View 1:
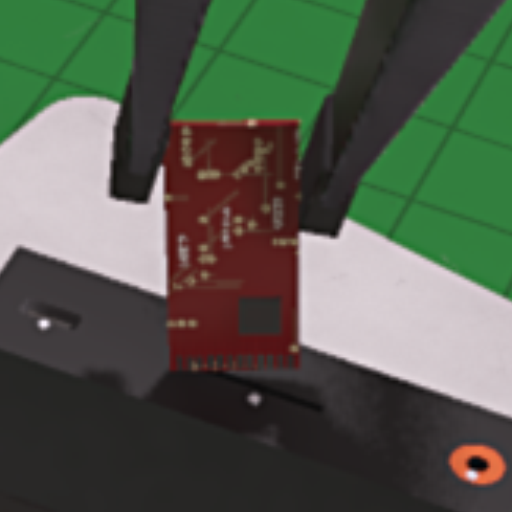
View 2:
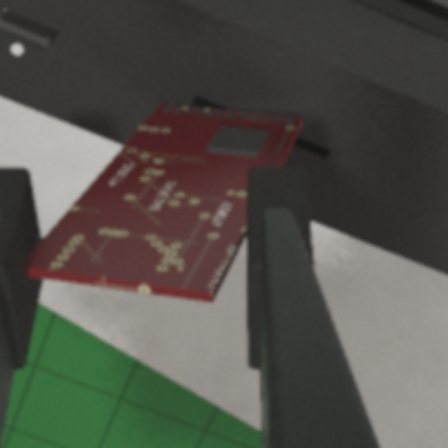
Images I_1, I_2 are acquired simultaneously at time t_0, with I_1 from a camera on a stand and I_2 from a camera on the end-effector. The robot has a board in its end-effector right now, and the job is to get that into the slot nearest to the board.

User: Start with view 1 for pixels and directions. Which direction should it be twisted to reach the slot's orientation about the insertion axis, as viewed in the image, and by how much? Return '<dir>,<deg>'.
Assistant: clockwise,21

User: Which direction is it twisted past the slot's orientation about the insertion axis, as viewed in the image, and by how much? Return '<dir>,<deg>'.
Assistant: counterclockwise,21

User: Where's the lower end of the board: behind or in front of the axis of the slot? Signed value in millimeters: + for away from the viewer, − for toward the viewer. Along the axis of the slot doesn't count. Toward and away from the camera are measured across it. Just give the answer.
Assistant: 3

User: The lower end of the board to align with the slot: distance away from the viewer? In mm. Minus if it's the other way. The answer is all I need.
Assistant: -3

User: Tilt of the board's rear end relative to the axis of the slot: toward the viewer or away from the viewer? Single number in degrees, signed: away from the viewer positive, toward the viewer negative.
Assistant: 2

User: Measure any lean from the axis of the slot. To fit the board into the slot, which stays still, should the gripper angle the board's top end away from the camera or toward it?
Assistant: Angle the top end 2 degrees toward the camera.

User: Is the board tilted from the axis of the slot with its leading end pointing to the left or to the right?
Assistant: Right

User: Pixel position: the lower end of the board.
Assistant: [235, 368]

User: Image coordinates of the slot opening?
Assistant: [261, 388]

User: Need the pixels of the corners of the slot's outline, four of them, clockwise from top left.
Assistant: [201, 363], [324, 406], [321, 412], [197, 369]

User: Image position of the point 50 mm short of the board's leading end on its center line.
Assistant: [231, 166]

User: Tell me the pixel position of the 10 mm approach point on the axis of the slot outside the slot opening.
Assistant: [267, 351]

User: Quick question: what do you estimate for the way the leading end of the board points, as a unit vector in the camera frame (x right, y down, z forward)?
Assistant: [0.02, 0.81, 0.59]

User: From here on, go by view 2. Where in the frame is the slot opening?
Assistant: [261, 127]

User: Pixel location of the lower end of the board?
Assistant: [230, 114]

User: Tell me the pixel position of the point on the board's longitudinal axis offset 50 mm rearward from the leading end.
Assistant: [140, 246]

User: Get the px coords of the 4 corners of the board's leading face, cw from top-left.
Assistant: [161, 102], [302, 117], [302, 125], [161, 111]

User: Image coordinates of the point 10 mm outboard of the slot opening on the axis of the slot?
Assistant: [256, 151]

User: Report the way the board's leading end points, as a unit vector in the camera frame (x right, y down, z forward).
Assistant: [0.24, -0.46, 0.86]

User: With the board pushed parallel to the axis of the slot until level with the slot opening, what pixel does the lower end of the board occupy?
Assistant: [232, 109]

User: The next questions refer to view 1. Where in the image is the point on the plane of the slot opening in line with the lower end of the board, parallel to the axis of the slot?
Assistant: [234, 374]
